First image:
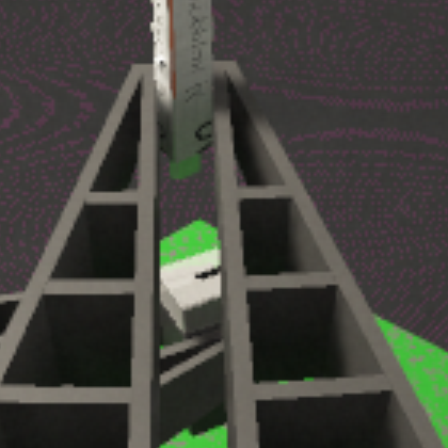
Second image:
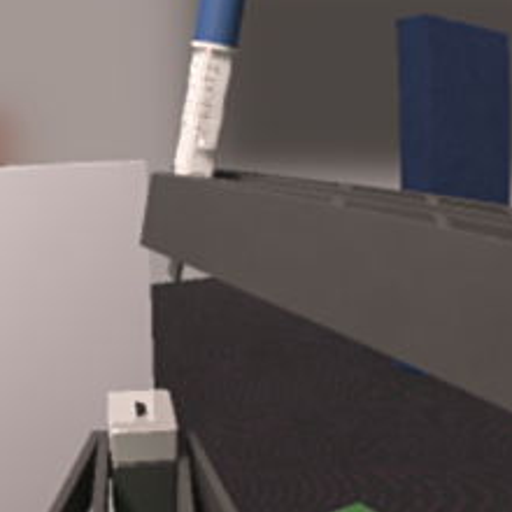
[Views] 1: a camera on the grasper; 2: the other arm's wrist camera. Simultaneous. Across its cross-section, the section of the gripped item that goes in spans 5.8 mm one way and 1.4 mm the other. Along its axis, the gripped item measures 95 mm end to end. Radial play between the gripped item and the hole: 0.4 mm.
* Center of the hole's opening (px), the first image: (211, 272)
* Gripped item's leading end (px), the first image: (187, 173)
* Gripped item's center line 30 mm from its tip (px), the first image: (182, 21)
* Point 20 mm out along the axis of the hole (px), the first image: (207, 185)
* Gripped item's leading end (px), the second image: (174, 278)
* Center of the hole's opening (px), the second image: (141, 408)
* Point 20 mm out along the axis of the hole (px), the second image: (139, 313)
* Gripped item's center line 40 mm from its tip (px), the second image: (213, 50)
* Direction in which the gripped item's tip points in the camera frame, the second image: [-0.15, 0.92, 0.36]
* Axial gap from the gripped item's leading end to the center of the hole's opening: 28.5 mm
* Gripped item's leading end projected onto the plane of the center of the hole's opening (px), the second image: (174, 421)
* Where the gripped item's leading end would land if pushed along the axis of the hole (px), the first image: (195, 302)

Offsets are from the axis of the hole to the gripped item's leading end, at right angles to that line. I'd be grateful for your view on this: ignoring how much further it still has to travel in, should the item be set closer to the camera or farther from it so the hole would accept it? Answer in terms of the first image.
farther

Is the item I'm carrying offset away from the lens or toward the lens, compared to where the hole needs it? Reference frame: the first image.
It's offset toward the lens.

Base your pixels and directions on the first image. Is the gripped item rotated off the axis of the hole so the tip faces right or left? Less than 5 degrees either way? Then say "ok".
ok

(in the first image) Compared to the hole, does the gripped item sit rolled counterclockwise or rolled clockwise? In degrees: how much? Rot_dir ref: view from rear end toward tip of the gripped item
Counterclockwise, 7.3 degrees

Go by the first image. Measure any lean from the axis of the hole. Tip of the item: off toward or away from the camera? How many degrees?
Away, 9.5°
